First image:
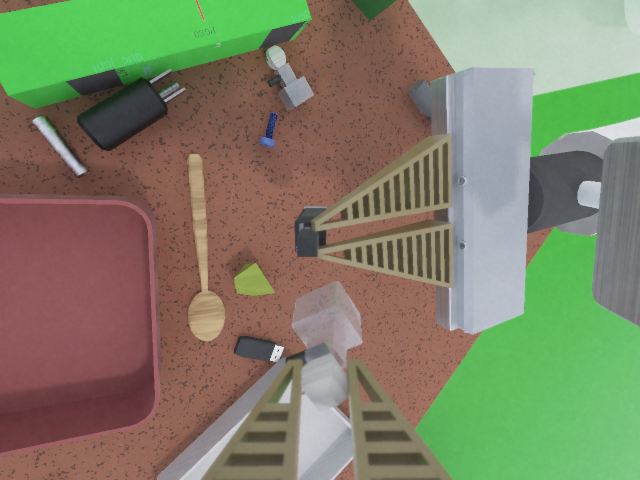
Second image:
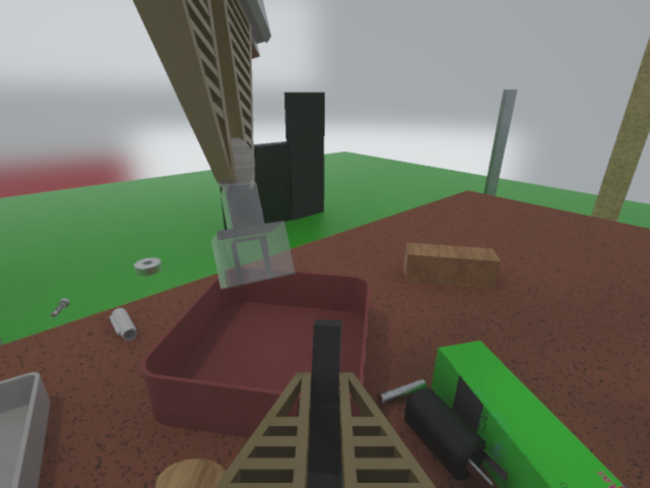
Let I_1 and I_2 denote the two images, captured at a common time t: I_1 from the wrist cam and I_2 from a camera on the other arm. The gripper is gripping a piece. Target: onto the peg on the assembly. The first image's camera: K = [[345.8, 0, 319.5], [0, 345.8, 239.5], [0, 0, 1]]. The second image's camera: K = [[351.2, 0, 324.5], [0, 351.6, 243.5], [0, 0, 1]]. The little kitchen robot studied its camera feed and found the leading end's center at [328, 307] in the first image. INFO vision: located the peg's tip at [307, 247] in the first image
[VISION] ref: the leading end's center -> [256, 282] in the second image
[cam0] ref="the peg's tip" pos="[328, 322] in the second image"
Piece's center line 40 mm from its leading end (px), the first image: [324, 394]
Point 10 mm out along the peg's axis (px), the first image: [305, 252]
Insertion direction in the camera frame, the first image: [0.03, -0.19, 0.98]
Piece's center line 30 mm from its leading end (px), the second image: [236, 182]
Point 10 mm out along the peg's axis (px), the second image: [329, 290]
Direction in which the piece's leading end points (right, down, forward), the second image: [0.21, 0.98, -0.06]
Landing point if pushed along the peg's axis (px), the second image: [254, 324]
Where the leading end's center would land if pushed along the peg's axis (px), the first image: [328, 295]
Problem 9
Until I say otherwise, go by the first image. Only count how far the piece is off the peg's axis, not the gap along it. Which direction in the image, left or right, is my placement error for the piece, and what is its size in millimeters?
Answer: Right, 11.0 mm
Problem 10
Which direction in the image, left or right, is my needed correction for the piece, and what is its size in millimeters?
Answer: Left, 11.0 mm
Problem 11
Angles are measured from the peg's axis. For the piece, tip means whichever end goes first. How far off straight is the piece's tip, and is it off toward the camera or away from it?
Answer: 15.0°, toward the camera
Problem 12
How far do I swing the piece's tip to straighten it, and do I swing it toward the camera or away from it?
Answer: 15.0°, away from the camera
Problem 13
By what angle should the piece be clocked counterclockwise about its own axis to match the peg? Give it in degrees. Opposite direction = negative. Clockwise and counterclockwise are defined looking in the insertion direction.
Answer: -28.3
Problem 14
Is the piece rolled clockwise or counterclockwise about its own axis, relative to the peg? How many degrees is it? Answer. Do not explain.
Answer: Counterclockwise, 28.3°
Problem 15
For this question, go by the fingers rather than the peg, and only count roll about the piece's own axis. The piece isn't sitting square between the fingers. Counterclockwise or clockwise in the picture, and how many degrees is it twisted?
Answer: Counterclockwise, 28.7°
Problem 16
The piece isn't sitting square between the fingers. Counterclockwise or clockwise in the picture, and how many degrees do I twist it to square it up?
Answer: Clockwise, 28.7°
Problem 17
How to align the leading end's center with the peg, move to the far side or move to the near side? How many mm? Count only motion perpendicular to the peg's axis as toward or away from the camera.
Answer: Near side, 19.6 mm
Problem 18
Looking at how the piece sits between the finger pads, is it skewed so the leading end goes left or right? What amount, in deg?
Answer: Right, 2.7°
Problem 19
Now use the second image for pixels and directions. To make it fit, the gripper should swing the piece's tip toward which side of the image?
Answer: Left
